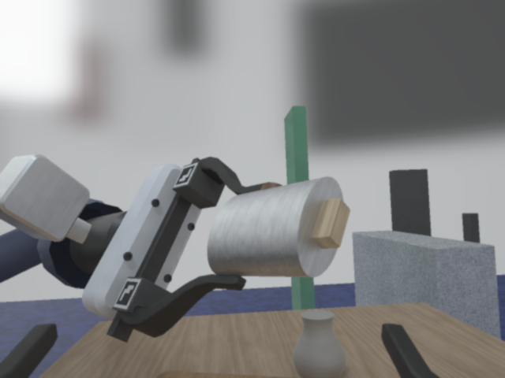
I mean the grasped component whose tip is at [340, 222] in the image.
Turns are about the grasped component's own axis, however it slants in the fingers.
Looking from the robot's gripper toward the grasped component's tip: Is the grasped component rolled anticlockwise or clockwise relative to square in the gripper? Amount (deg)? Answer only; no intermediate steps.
anticlockwise, 4°
